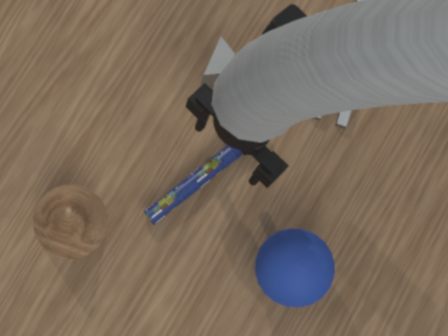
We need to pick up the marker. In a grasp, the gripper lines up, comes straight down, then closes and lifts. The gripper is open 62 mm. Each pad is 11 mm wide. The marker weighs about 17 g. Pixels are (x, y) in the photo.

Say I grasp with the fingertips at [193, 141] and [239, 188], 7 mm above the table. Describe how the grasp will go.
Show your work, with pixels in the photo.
Way in: clear.
The fingers overlap it by 9 mm from their tips.
Width at the pads: 15 mm
Once gripped, the pads press on it about 5° from head-on.
Weight: about 17 g
Center of mass: [207, 171], 11 mm horizontally from the middle of where it's gripped
The pads can hold that.
Answer: It's held firmly, and lifts cleanly.
